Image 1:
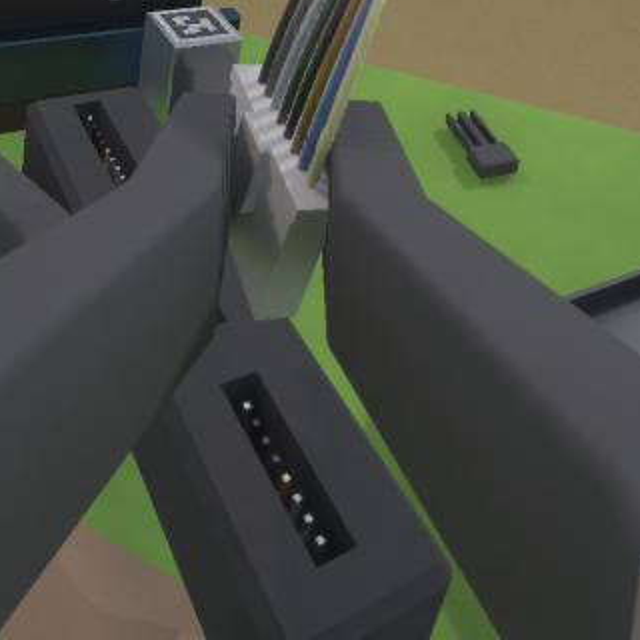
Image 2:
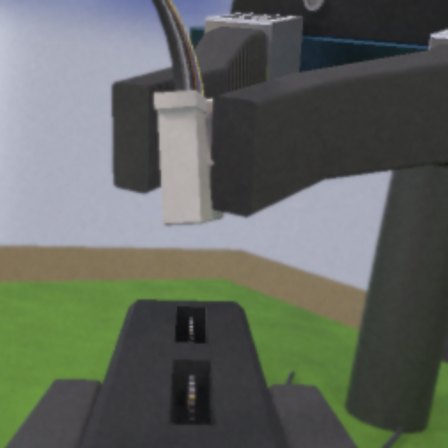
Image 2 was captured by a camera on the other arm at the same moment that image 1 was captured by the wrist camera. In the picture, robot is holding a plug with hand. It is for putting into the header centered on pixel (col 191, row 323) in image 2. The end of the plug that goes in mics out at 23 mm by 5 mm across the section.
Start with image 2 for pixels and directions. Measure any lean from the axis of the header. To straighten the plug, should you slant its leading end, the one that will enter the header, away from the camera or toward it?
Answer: away
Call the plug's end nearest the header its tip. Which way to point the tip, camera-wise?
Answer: Away from the camera.
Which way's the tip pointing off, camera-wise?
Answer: Toward the camera.
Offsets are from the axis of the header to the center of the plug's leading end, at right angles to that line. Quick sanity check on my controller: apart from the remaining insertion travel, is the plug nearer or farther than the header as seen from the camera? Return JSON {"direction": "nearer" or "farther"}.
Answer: {"direction": "nearer"}
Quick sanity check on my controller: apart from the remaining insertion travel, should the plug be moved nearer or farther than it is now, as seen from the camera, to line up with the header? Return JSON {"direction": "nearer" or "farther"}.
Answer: {"direction": "farther"}
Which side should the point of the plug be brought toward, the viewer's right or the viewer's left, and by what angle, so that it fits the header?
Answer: The viewer's left, 4°
